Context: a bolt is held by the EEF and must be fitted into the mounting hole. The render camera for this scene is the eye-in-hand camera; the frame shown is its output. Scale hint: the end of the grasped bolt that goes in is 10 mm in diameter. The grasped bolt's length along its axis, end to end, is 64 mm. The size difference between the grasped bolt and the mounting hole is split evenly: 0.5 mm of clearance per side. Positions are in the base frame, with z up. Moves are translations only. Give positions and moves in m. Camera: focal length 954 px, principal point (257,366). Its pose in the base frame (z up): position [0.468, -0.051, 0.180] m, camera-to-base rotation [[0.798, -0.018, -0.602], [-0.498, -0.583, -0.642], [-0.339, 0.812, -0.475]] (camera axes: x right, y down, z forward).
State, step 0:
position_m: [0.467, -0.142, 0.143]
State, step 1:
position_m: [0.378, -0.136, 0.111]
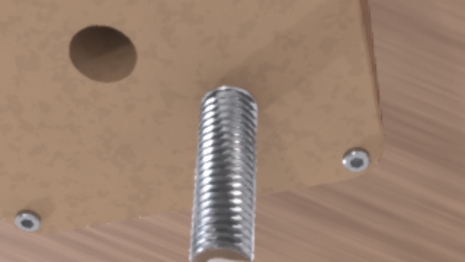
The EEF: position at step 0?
[0.467, -0.142, 0.143]
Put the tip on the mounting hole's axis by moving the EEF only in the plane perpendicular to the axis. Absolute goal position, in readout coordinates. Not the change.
[0.367, -0.118, 0.117]
